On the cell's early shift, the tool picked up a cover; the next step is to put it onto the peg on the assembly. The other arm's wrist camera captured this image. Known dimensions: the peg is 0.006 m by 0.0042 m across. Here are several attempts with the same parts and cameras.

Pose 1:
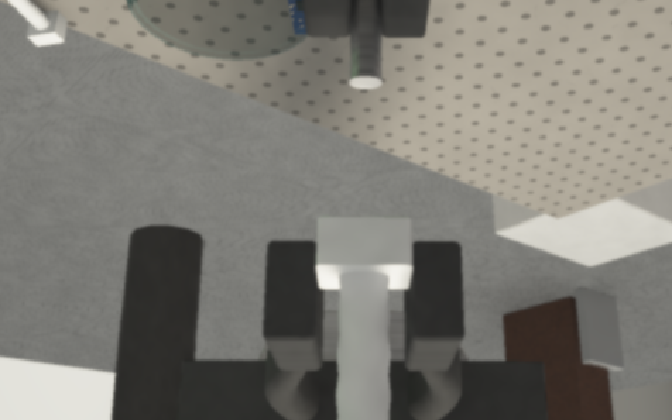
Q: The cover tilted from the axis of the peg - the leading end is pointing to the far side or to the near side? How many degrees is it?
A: 0°

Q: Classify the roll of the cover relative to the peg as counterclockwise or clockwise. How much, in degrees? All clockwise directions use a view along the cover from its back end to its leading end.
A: 0°

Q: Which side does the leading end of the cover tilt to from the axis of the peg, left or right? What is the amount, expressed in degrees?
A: 0°

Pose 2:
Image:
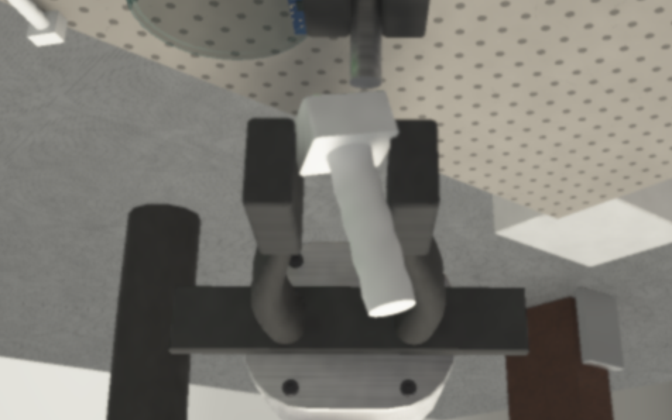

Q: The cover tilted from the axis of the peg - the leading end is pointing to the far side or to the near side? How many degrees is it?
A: Far side, 1°

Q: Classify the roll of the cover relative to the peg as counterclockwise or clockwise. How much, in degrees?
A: Clockwise, 16°

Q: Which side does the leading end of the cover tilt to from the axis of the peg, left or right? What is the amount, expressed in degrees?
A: Left, 15°

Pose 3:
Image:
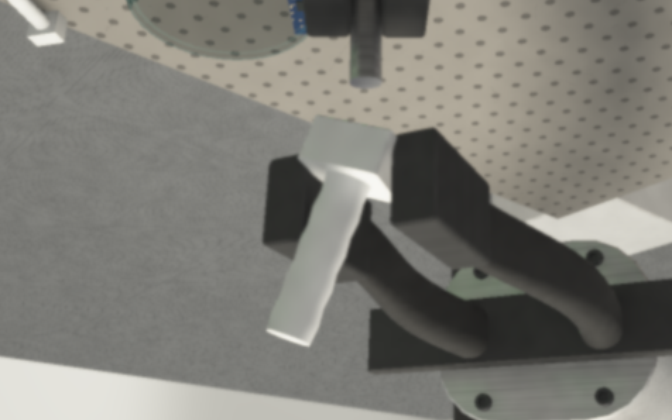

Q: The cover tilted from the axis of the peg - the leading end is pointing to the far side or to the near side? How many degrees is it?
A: Near side, 6°

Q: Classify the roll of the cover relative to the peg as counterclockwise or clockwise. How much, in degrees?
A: Counterclockwise, 19°

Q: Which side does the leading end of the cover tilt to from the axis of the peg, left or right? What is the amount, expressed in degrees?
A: Right, 20°

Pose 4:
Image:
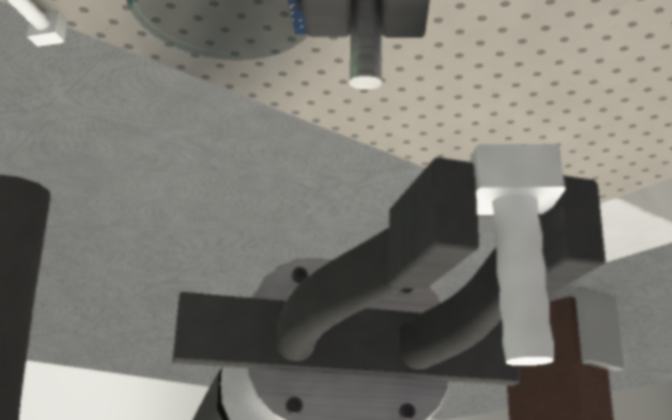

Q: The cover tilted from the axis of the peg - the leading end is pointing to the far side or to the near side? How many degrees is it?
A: Near side, 2°

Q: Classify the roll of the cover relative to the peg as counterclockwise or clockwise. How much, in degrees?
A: Clockwise, 2°

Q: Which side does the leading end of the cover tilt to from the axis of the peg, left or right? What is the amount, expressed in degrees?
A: Left, 2°

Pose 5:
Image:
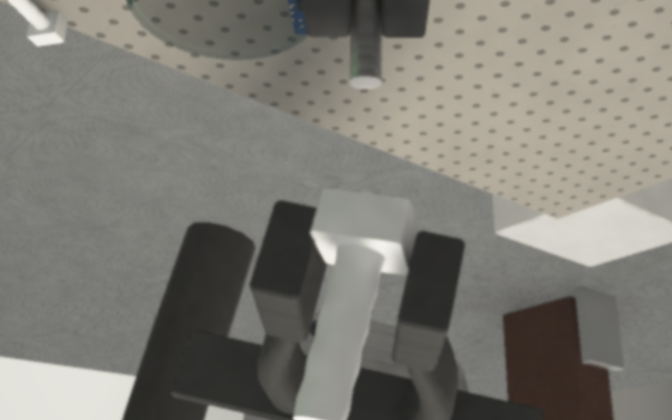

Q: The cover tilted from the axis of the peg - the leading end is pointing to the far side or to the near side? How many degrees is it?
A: Far side, 4°

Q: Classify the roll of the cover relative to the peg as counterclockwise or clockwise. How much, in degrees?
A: Counterclockwise, 10°

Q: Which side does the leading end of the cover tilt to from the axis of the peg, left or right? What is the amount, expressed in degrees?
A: Right, 13°

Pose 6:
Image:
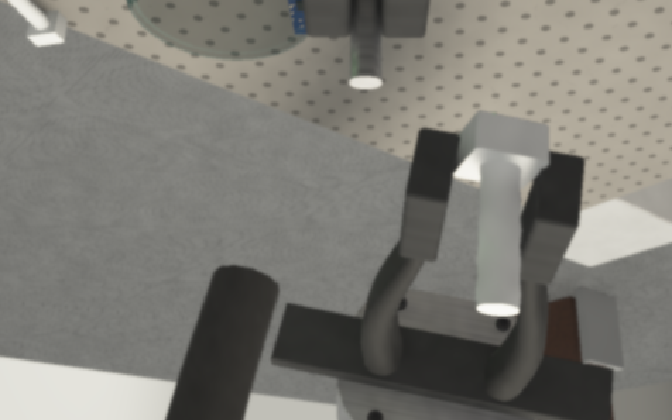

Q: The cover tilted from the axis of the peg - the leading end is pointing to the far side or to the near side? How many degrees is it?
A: Far side, 3°

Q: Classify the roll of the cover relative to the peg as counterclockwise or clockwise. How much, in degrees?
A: Clockwise, 15°

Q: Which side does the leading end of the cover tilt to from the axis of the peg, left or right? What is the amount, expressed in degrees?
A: Right, 4°
